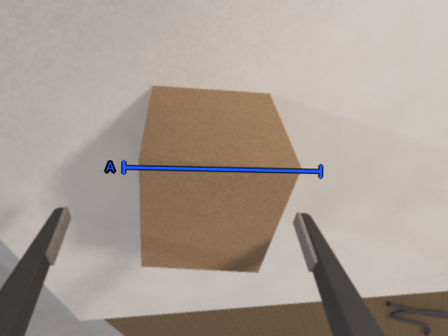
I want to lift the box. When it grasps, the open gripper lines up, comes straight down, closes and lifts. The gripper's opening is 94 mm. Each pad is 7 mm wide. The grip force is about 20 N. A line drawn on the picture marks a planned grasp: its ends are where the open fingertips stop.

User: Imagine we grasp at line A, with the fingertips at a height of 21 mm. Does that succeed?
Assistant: Yes
